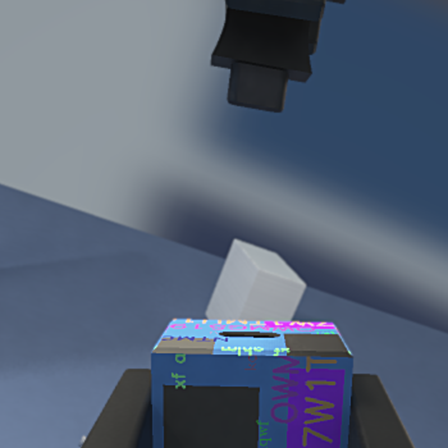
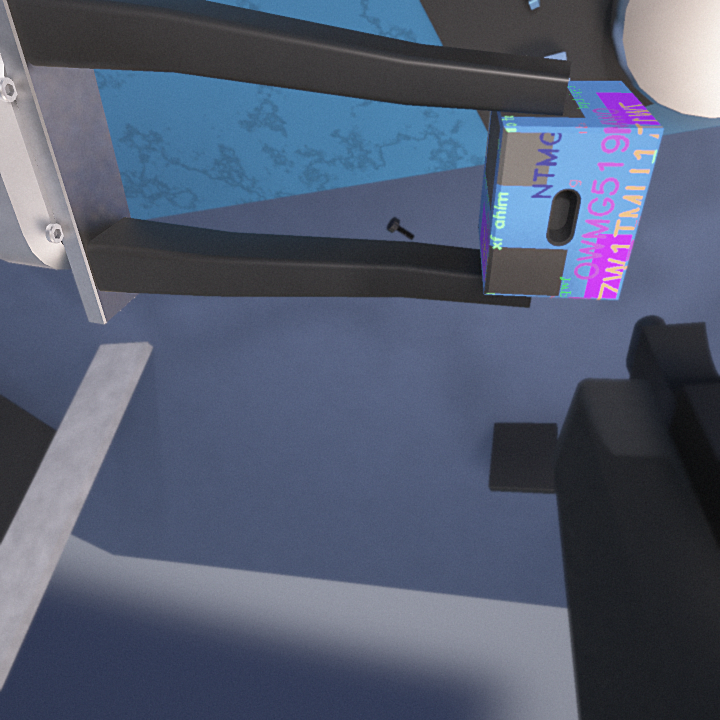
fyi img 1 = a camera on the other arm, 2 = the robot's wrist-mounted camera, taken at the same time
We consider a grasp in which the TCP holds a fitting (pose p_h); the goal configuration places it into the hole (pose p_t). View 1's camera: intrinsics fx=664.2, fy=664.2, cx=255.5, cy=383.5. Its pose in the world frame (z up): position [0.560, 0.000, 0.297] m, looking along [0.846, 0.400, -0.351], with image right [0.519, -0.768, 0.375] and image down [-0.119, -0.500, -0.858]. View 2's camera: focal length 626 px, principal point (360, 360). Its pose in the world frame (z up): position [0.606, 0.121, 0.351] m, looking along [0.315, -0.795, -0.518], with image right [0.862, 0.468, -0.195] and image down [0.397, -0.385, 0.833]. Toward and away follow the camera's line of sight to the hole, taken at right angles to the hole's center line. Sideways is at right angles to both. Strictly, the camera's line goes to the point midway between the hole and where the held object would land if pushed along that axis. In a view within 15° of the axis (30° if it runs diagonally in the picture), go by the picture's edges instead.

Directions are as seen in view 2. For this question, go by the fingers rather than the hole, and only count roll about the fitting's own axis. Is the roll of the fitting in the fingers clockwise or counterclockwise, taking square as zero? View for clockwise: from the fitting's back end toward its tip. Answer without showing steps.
counterclockwise

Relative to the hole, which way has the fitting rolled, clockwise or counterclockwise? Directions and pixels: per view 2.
counterclockwise

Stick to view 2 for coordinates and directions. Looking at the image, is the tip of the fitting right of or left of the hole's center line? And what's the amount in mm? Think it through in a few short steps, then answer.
Tip at (643, 342), hole at (563, 218)
Gap along the axis ≈ 40.0 mm
Pushed straight in, it lands at (591, 219)
Its miss has a component of 25.4 px right
Scale that way ≈ 5.77 px/mm
Offset = 25.4 / 5.77 = 4.4 mm
So: right, 4.4 mm

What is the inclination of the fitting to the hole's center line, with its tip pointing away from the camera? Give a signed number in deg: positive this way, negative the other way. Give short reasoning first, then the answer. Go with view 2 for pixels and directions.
If it were straight, the fitting would be seen about 38° from end-on
It's seen about 47° from end-on
Its back end leans 47 - 38 = 9° farther from the camera, so its tip points closer to the camera
So: -9

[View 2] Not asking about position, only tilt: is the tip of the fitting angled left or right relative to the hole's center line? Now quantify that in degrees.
left, 1 degree
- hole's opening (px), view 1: (249, 334)
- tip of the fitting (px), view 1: (255, 106)
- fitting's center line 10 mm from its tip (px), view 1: (263, 46)
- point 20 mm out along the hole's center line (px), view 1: (251, 224)
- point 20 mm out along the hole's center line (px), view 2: (581, 269)
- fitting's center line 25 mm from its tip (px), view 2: (713, 499)
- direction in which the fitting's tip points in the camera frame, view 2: [0.03, -0.69, 0.72]
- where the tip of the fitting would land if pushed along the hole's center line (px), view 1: (250, 329)

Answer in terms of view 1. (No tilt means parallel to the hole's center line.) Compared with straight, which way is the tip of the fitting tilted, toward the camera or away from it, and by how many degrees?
Toward the camera, 5°

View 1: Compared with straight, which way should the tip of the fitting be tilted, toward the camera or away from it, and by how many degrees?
Away from the camera, 5°
